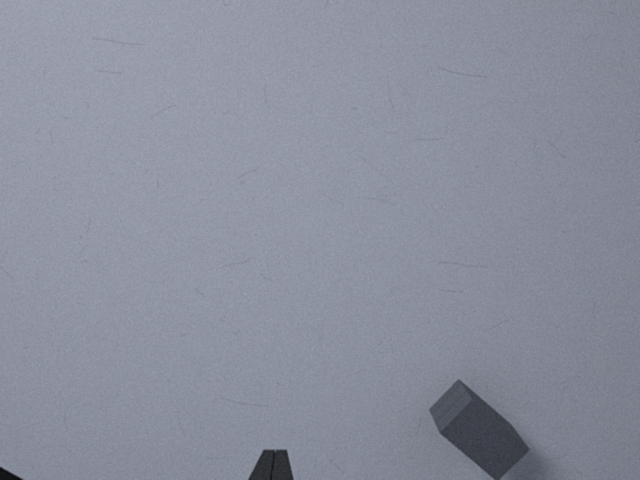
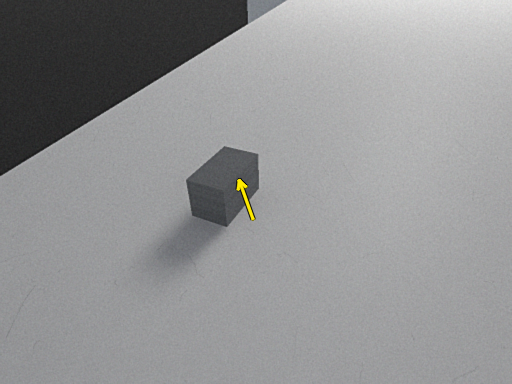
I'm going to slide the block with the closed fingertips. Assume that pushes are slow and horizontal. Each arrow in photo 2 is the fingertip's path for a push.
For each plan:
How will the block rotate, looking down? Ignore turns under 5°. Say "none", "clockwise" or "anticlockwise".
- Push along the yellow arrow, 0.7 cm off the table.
anticlockwise
